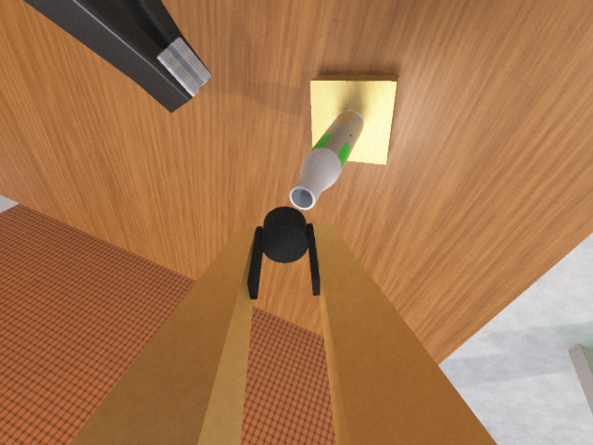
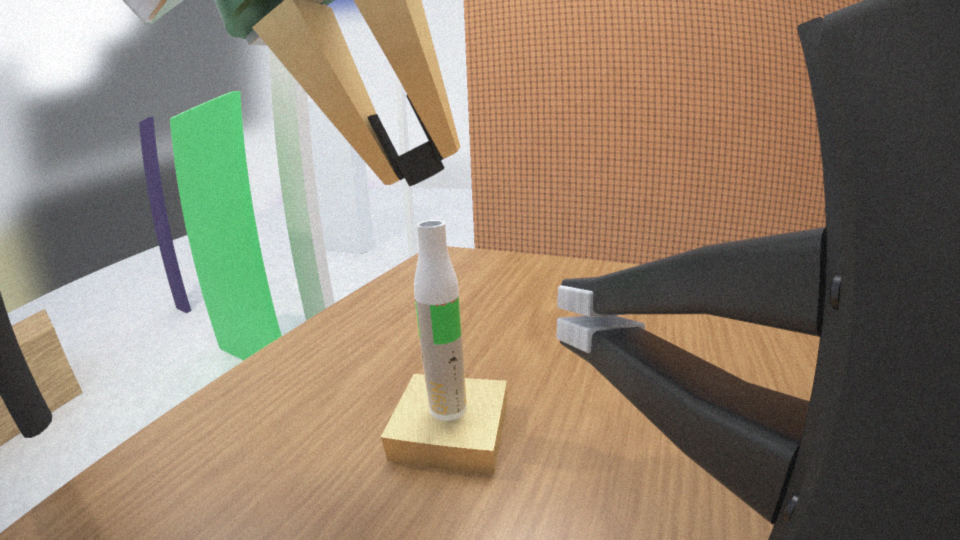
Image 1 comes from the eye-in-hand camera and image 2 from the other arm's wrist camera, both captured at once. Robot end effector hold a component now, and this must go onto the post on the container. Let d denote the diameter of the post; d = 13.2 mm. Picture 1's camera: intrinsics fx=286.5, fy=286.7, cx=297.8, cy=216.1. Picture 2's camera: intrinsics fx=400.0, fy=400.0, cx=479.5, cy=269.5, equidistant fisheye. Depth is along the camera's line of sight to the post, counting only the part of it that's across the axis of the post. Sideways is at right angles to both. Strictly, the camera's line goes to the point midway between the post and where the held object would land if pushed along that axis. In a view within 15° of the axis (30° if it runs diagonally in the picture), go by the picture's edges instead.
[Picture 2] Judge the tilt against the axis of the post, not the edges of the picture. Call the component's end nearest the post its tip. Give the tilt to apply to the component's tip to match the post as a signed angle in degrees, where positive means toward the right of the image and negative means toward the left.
-23°
